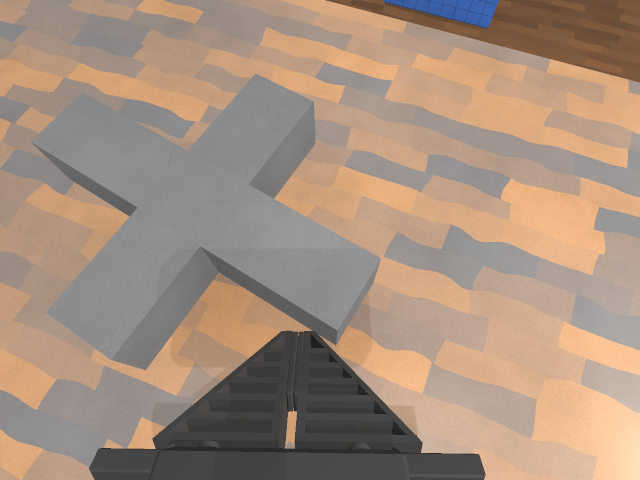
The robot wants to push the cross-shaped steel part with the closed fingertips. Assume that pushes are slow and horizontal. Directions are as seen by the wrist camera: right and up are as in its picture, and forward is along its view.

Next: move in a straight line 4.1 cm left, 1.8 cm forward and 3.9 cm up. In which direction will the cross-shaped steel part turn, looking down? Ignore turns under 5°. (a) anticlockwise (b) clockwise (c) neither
c
